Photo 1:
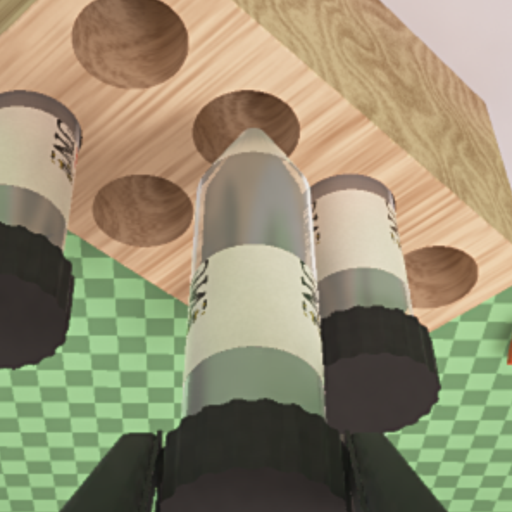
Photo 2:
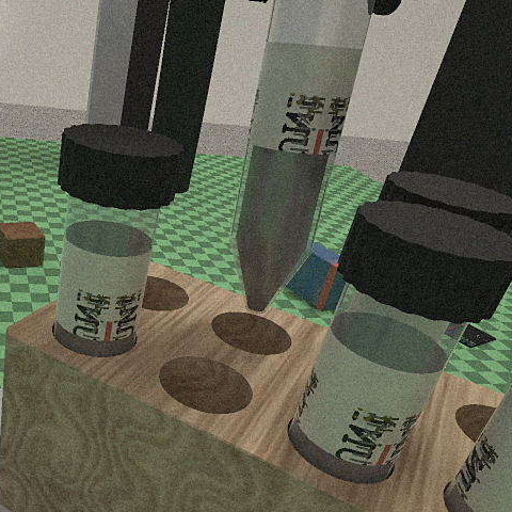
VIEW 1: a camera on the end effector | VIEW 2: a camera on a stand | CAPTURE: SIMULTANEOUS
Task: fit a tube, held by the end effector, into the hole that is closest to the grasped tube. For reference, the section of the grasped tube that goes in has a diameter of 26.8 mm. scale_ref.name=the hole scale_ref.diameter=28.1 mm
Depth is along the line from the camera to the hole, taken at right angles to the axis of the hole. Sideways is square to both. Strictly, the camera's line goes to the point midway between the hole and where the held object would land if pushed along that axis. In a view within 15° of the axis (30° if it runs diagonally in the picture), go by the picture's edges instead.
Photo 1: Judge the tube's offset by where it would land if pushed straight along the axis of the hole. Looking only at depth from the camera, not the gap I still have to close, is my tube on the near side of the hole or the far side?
It's on the near side.
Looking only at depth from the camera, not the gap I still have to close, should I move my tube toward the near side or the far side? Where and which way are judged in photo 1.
Toward the far side.
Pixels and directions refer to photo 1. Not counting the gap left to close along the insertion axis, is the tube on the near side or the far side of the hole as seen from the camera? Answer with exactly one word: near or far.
near
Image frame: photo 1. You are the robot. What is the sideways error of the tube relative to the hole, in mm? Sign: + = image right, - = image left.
+2 mm
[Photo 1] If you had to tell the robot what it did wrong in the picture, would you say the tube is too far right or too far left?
I'd say it's too far right.
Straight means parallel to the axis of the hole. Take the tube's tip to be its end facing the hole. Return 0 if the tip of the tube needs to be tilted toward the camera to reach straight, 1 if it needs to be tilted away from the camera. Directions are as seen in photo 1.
0
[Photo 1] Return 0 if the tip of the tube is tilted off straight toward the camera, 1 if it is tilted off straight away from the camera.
1
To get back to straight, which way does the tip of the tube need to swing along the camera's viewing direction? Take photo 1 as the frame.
Toward the camera
